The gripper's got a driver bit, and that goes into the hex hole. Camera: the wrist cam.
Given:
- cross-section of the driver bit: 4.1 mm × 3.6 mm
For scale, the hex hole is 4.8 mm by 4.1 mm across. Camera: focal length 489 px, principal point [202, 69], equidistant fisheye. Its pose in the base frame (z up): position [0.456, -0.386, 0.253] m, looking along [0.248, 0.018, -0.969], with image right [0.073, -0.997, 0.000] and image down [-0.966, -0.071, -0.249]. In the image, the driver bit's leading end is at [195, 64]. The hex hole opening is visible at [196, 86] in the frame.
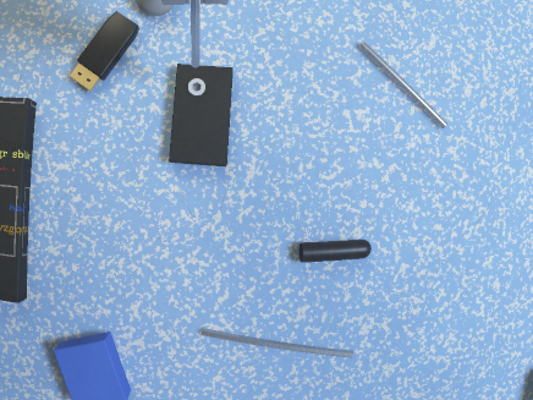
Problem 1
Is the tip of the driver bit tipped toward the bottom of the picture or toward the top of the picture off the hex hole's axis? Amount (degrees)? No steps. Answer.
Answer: 17.3 degrees down
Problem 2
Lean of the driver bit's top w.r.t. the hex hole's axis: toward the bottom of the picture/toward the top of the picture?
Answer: Up
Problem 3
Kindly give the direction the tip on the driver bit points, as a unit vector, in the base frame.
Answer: [-0.30, -0.01, -0.95]
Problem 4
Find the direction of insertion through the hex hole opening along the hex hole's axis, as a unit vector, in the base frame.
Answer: [0.00, 0.00, -1.00]
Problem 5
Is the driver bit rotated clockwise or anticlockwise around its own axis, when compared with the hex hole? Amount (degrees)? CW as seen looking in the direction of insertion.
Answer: Hard to tell from this view: probably between 11.0 degrees clockwise and 25.0 degrees anticlockwise. I'd look again from closer, or from another side.
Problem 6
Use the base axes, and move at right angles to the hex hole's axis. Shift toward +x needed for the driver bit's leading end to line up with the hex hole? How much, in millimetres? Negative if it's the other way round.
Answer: -3.4
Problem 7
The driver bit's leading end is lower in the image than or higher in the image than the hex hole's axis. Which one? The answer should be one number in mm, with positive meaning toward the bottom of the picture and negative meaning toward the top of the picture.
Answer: -3.4
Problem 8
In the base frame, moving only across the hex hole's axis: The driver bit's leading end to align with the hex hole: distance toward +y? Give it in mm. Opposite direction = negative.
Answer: -0.4
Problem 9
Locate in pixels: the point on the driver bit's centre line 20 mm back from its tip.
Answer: [195, 38]
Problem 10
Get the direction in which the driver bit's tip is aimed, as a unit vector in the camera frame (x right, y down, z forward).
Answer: [-0.01, 0.53, 0.85]
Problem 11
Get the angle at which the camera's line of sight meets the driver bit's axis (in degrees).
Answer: 32.3
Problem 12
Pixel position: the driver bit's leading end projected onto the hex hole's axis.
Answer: [195, 71]
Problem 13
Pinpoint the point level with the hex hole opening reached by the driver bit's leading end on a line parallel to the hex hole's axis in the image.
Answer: [196, 80]
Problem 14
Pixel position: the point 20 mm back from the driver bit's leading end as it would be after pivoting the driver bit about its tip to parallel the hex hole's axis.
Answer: [194, 51]
